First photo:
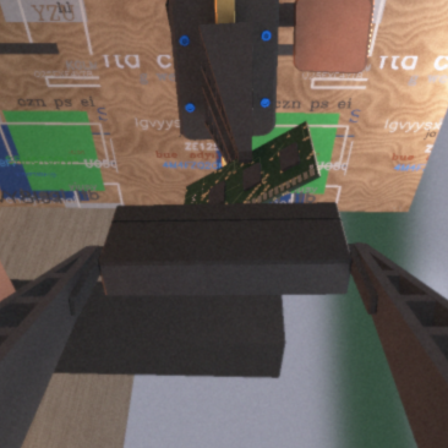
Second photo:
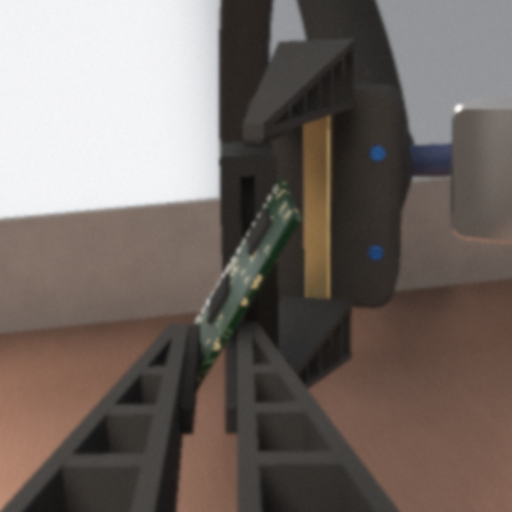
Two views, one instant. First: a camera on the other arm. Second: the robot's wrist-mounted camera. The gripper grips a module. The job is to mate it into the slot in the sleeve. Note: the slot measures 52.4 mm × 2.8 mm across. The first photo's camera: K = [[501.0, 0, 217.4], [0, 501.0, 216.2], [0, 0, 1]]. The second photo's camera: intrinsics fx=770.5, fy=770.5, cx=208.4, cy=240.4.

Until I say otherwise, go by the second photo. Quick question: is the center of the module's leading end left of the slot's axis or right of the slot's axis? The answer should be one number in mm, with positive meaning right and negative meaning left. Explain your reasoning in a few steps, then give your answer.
Leading end at [217, 290], slot at [250, 297]
Gap along the axis ≈ 12.3 mm
Pushed straight in, it lands at [219, 273]
Its miss has a component of 31.6 px left
Scale that way ≈ 4.65 px/mm
Offset = 31.6 / 4.65 = 6.8 mm
Answer: -6.8

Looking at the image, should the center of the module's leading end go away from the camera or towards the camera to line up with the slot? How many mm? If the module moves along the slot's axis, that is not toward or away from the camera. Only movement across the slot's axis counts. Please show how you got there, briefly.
The second photo: leading end at [217, 290], slot at [250, 297]
The first photo: leading end at [245, 212], slot at [225, 220]
Let g be the gap along the axis, d the offset away from the second photo's camera, and s the offset to the right in the second photo
s ≈ -6.8 mm
In the second photo it looks -1.7 mm out along the axis: 0.31 g + 0.95 d + 0.06 s = -1.7
In the first photo it looks 2.6 mm out along the axis: 0.62 g - 0.07 d + 0.78 s = 2.6
Solving: g = 12.1 mm, d = -5.3 mm
Answer: away, 5.3 mm

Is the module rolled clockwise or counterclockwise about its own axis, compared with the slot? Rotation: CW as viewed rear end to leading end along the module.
clockwise

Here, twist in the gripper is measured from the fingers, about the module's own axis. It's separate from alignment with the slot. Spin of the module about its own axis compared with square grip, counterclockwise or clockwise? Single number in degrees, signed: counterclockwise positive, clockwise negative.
-31
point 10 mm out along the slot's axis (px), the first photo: [226, 200]
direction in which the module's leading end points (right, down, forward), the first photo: [-0.03, 0.61, -0.79]
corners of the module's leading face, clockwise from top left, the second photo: [278, 180], [285, 184], [161, 392], [154, 388]
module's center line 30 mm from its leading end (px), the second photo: [213, 347]
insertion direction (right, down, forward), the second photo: [0.04, -0.24, 0.97]
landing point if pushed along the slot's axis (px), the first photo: [245, 238]
